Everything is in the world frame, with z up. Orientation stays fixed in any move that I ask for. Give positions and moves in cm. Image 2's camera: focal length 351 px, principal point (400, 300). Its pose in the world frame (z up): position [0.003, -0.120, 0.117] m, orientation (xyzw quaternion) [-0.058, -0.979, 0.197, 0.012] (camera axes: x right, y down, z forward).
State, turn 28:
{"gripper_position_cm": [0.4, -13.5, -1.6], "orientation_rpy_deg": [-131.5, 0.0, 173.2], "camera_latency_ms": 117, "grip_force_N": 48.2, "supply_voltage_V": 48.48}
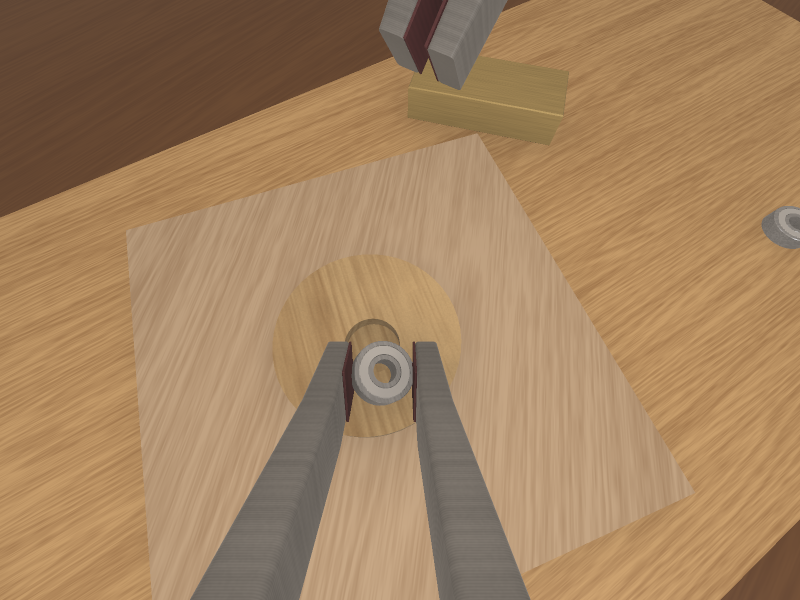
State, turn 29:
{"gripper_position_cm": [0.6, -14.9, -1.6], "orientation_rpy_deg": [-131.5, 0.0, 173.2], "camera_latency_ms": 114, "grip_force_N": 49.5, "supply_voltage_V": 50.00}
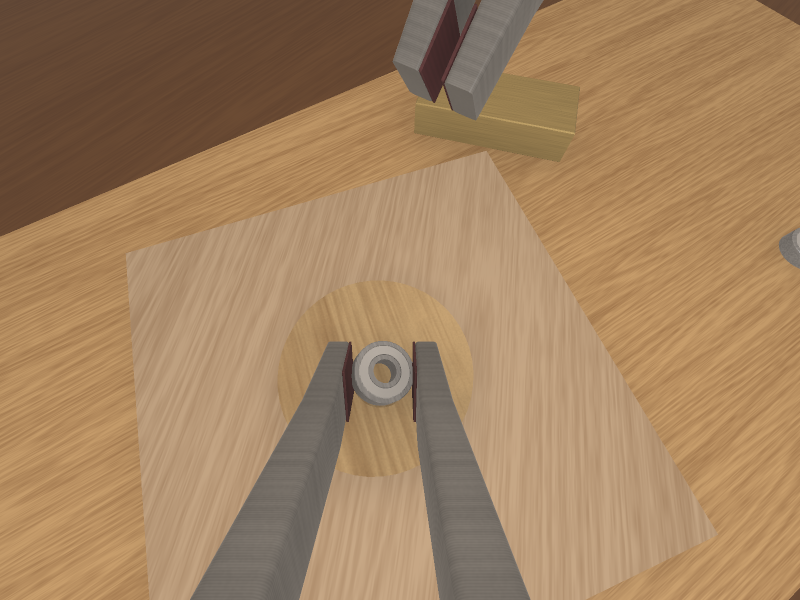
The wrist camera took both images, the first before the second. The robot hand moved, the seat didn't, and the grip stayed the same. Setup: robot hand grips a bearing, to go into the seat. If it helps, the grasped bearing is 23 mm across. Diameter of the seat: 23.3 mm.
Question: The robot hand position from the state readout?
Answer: [0.6, -14.9, -1.6]

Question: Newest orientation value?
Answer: [-131.5, 0.0, 173.2]

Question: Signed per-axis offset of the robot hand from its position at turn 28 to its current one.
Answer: [0.2, -1.4, 0.0]

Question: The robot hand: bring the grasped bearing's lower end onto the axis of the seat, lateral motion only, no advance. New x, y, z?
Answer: [0.6, -14.9, -1.6]
